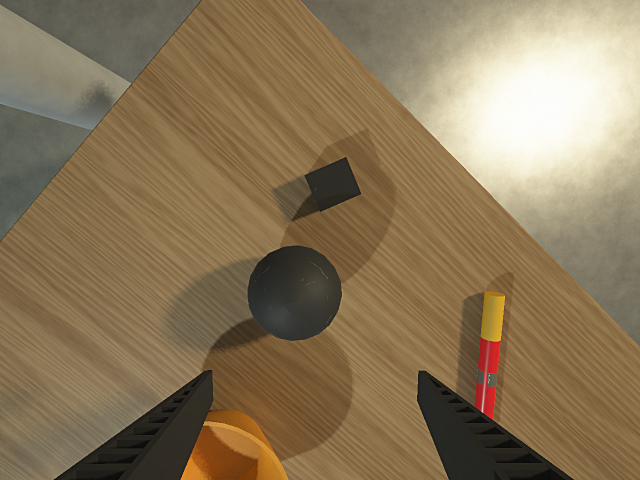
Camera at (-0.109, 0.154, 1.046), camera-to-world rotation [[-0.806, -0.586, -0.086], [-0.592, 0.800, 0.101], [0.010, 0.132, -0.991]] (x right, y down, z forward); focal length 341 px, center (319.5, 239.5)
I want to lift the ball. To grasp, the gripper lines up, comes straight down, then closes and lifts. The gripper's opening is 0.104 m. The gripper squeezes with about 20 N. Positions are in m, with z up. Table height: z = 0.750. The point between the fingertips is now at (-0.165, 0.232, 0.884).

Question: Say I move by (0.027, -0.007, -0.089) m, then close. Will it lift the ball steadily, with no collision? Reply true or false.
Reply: true
